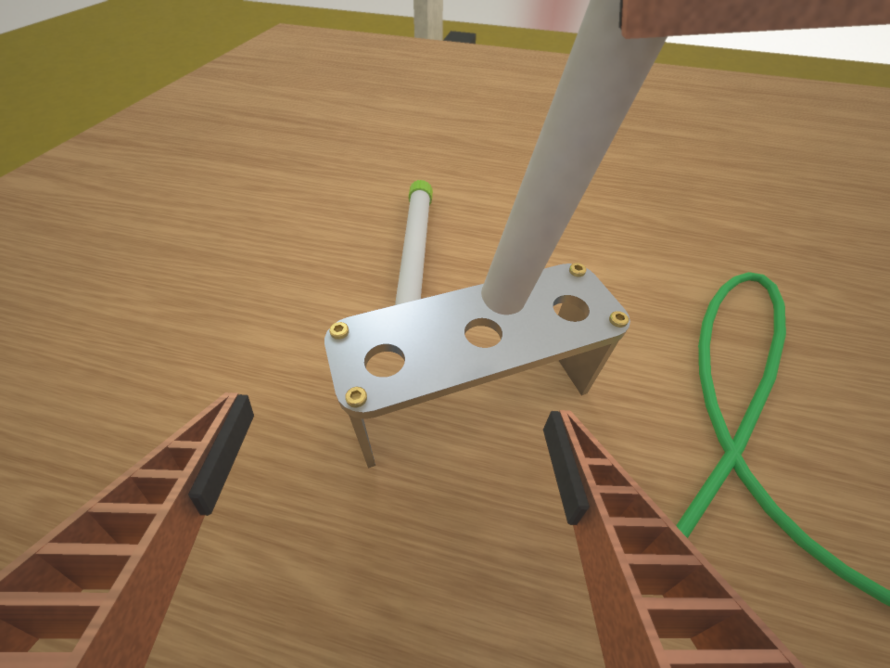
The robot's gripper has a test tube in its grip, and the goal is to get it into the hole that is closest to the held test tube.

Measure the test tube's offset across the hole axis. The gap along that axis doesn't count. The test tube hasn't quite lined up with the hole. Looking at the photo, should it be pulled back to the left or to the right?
It should be pulled back to the left.

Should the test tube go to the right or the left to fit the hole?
It should go to the left.

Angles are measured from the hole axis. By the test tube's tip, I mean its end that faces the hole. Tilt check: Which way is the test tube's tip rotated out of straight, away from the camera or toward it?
The tip is rotated 1.5° away from the camera.

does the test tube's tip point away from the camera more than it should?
yes

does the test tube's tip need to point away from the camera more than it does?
no

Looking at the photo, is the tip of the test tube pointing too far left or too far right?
It's pointing too far left.

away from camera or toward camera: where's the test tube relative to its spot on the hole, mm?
toward camera, 7.8 mm

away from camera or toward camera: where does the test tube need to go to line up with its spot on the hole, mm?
away from camera, 7.8 mm

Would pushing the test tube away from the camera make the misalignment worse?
No
